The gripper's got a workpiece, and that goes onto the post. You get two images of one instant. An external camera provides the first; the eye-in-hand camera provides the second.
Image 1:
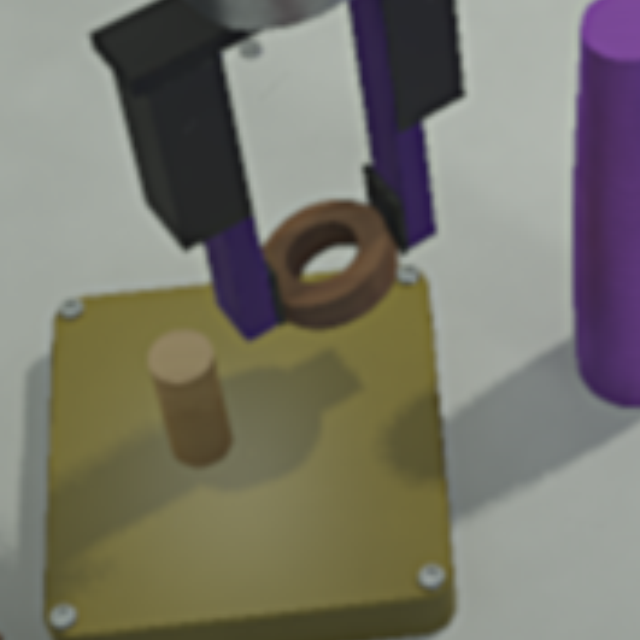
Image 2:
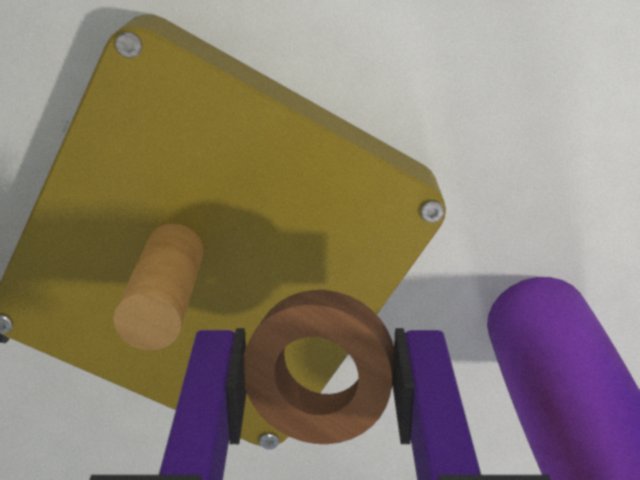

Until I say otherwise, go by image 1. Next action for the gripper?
Tilt the workpiece's back end 13 deg right and 6 deg toward the camera, pivoting on its leading end. Shift the workpiece 42 mm left and 10 mm toward the camera. Then guide it straight on.
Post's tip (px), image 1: (180, 356)
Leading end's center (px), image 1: (335, 276)
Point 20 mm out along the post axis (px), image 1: (168, 308)
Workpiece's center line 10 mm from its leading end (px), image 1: (322, 252)
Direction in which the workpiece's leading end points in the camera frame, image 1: [0.26, 0.65, 0.71]
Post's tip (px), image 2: (147, 322)
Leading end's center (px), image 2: (323, 357)
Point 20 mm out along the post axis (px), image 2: (128, 372)
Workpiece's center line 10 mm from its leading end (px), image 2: (316, 375)
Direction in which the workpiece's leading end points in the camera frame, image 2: [0.18, -0.27, 0.95]
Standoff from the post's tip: 5 mm
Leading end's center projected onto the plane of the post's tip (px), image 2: (323, 344)
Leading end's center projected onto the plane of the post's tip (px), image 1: (337, 289)
